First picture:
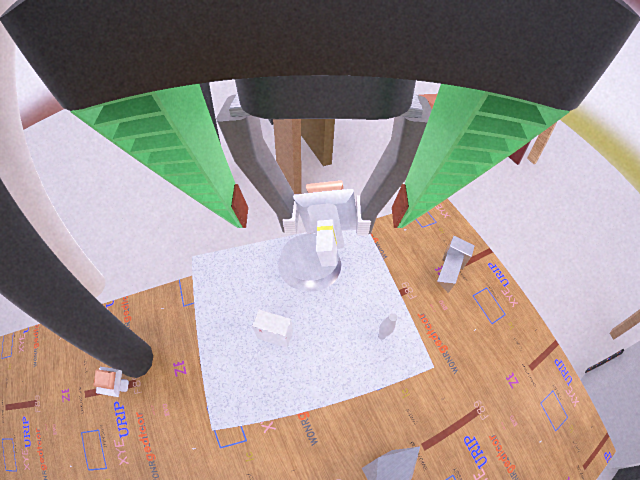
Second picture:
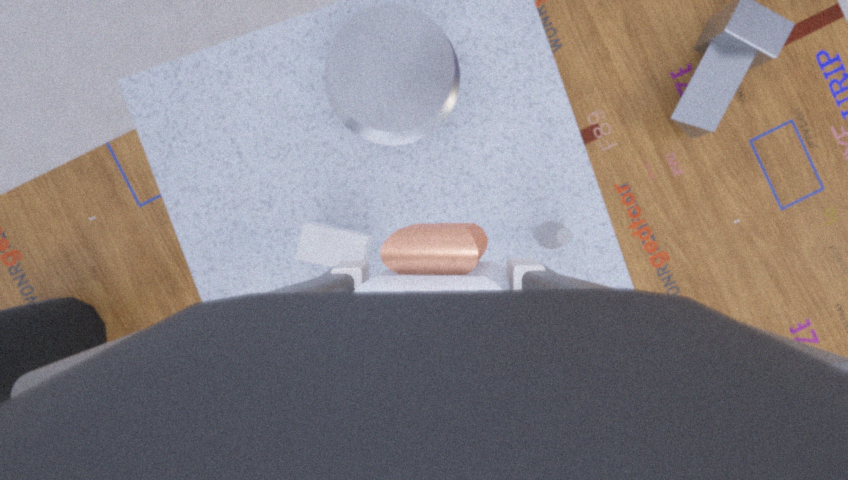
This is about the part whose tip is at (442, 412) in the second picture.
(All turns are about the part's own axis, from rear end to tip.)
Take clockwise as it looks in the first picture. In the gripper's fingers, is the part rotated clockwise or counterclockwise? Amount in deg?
Counterclockwise, 9.5°
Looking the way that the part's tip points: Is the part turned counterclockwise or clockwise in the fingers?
Clockwise
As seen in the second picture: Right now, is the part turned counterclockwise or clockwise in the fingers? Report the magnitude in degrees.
Clockwise, 9.5°
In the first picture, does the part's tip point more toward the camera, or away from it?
Toward
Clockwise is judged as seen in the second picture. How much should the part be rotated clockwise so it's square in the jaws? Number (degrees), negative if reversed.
-9.5
